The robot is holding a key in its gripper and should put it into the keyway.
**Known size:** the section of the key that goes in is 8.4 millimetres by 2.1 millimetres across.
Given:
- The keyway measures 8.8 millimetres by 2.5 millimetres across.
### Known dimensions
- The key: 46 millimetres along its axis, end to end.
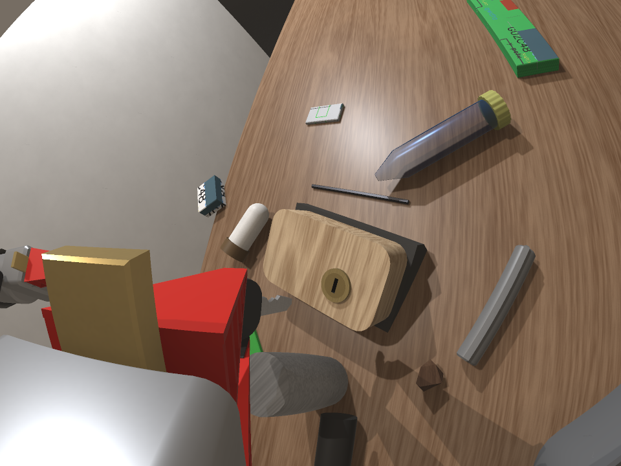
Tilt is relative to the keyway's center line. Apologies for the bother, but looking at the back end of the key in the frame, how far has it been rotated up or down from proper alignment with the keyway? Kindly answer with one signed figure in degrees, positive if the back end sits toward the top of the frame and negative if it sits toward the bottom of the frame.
+2°
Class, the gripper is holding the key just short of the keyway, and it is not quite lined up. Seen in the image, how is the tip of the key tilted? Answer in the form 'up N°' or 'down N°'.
down 2°
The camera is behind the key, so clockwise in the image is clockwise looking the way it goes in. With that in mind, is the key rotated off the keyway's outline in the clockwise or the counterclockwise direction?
It's rotated off in the counterclockwise direction.
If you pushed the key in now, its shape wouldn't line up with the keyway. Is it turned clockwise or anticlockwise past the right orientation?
It's turned anticlockwise past it.
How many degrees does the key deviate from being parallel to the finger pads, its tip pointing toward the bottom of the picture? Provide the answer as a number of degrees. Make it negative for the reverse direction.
7
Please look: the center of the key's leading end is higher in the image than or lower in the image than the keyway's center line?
lower
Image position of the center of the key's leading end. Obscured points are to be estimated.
[290, 300]
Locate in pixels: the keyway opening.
[334, 285]
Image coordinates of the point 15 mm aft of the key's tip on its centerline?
[266, 305]
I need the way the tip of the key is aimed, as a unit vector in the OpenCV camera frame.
[0.68, 0.02, 0.73]
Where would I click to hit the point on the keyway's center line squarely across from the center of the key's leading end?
[288, 296]
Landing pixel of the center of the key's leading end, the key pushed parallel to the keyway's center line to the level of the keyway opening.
[336, 289]
